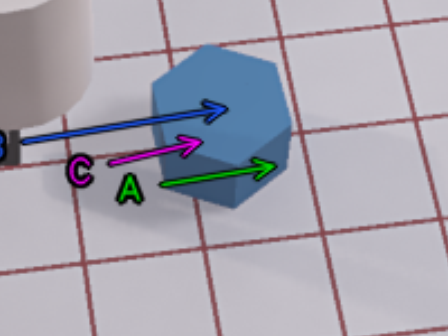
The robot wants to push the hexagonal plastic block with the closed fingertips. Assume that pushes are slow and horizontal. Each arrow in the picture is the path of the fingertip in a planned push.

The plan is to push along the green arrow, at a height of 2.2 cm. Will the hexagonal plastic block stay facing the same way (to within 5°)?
No
